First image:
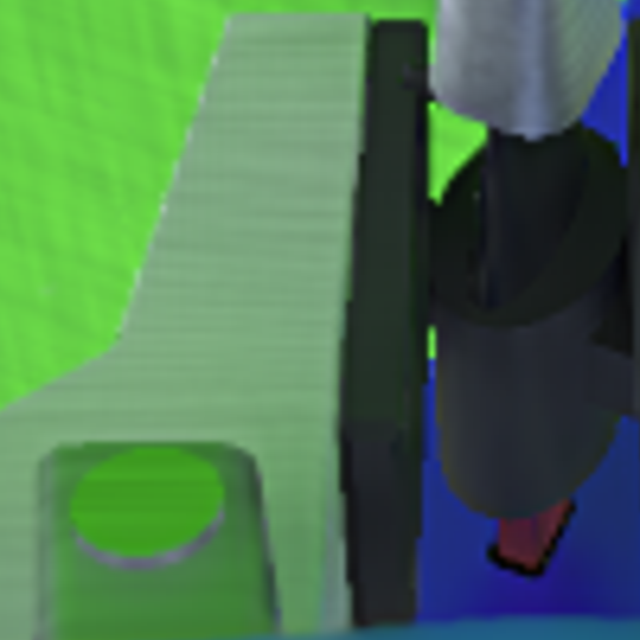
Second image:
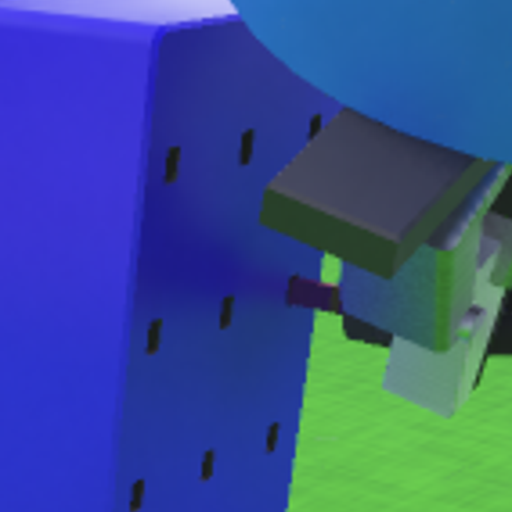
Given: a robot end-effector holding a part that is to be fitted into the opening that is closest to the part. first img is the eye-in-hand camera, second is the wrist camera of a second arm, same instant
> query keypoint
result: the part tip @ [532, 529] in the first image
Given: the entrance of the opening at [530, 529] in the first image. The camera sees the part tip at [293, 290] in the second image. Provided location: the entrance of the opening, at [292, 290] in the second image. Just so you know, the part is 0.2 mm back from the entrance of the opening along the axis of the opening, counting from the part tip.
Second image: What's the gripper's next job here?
It's lined up and straight, so guide it straight in.
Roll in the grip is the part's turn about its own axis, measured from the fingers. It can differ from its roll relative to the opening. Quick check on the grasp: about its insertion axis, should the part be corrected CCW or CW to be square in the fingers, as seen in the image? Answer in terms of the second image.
CCW
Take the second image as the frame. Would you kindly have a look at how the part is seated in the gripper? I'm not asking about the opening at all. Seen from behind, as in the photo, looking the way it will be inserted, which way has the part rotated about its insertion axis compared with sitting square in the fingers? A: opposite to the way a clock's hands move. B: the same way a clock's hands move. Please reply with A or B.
B
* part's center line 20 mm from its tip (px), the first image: [530, 297]
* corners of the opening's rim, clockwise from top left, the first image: [524, 483], [573, 501], [537, 578], [487, 558]
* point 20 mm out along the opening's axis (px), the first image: [529, 297]
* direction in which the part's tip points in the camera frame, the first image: [-0.01, 0.67, 0.74]
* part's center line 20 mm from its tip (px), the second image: [417, 315]
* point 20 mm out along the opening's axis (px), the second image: [416, 316]
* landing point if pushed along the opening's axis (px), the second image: [292, 290]
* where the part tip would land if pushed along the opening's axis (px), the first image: [532, 531]
